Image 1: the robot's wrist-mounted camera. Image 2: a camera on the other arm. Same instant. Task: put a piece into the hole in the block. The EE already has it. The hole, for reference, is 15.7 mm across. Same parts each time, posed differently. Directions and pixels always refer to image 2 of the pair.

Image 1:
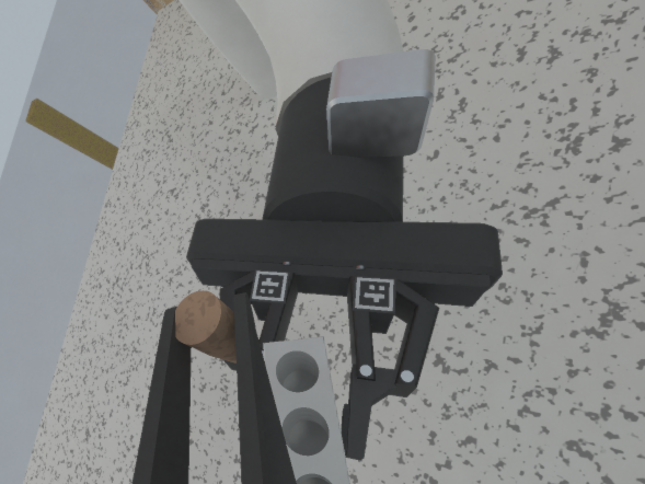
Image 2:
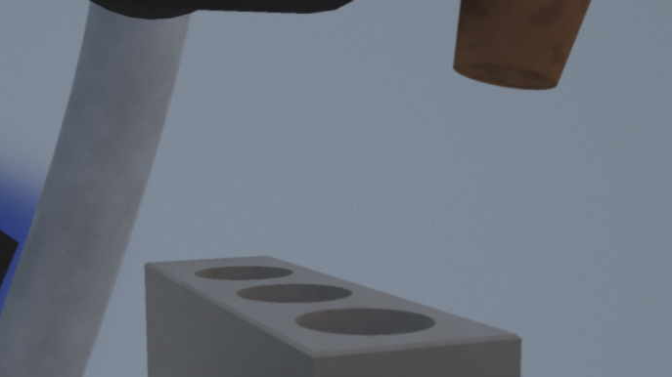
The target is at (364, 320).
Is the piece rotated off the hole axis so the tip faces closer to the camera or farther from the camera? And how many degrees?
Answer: 8° closer
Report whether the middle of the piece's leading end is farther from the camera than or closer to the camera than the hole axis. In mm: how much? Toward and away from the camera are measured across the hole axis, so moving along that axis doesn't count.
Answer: 7 mm farther
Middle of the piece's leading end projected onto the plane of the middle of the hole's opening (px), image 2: (498, 313)
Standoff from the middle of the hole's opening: 27 mm

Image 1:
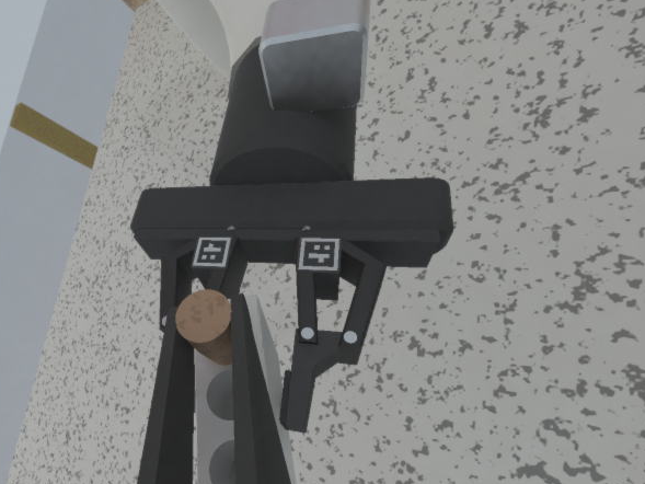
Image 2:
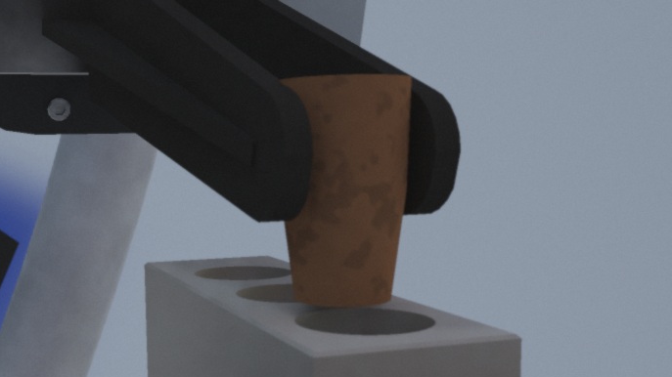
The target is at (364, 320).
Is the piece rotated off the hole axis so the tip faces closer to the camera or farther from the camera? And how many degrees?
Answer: 0°
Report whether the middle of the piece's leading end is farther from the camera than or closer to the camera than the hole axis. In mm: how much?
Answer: 6 mm farther
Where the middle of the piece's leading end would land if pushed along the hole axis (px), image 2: (342, 310)
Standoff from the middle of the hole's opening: 1 mm

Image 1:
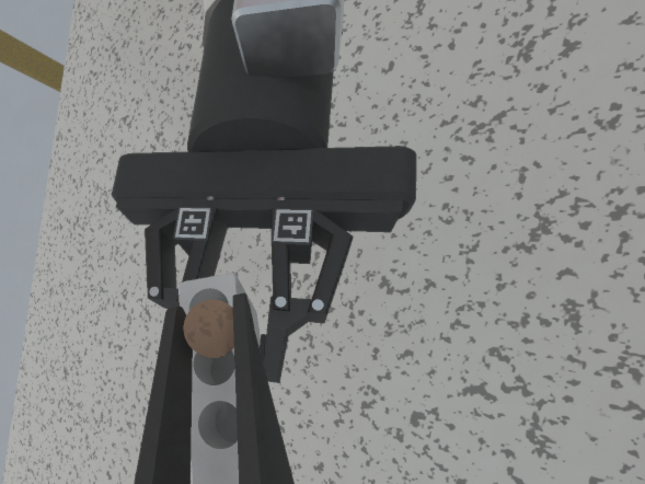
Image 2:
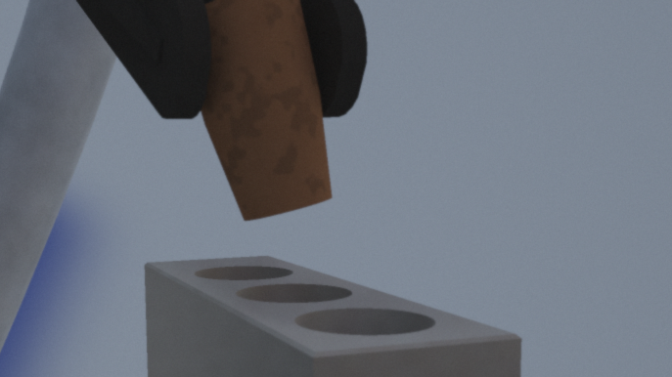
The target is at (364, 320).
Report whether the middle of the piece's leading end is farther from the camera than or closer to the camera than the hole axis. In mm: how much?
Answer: 12 mm farther
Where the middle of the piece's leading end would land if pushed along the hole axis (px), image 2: (288, 302)
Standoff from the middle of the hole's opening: 12 mm

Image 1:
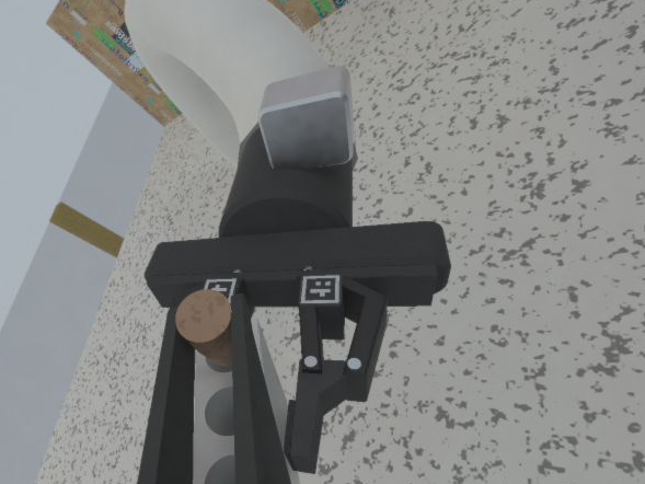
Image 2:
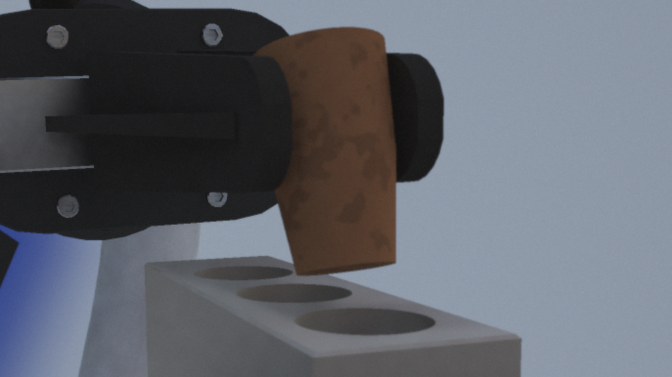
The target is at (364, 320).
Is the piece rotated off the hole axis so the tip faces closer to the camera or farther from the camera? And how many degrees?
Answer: 12° closer
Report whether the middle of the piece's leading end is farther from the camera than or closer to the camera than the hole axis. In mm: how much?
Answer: 2 mm farther
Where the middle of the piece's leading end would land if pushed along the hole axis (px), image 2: (346, 317)
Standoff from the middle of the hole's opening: 6 mm

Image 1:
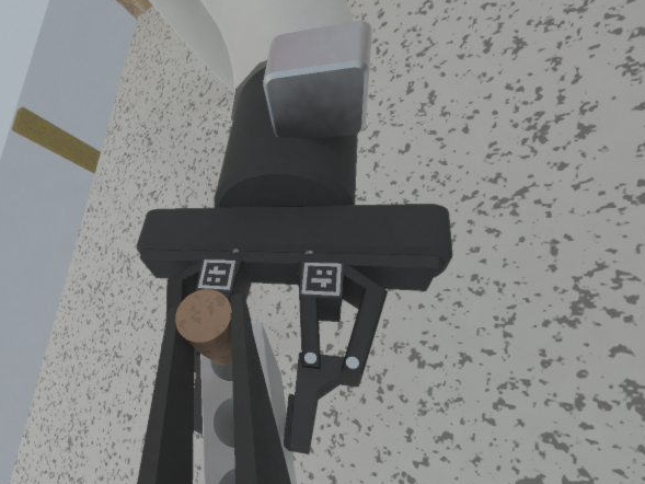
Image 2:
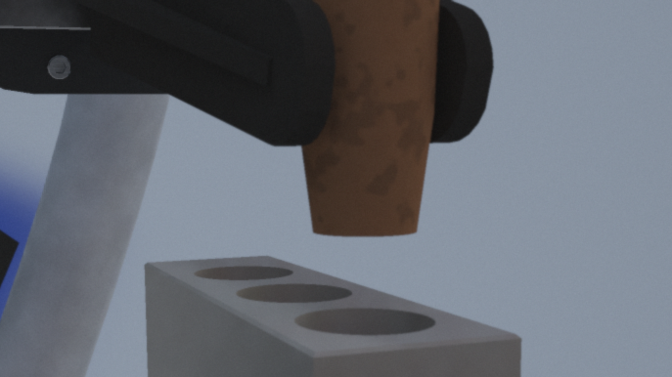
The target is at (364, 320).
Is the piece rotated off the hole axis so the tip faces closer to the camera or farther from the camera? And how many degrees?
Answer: 0°
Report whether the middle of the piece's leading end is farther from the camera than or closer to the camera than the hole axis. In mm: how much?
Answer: 0 mm
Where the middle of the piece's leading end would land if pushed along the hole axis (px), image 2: (364, 320)
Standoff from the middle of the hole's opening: 10 mm

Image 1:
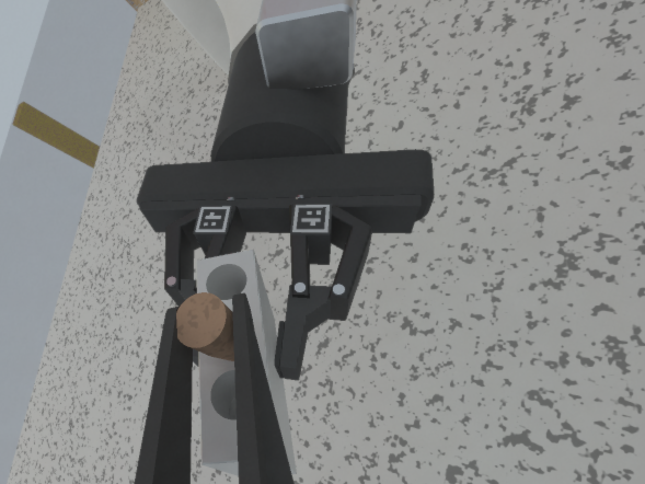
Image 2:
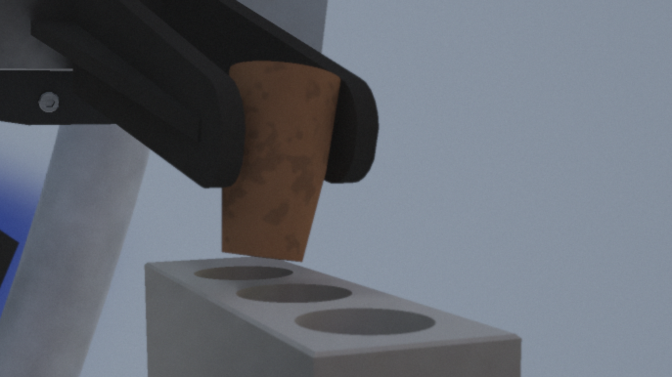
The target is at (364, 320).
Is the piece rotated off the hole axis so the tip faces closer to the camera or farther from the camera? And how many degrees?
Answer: 8° closer
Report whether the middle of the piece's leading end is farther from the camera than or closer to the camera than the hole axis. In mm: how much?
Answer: 24 mm farther
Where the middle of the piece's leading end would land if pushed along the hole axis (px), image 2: (262, 287)
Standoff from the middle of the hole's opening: 4 mm
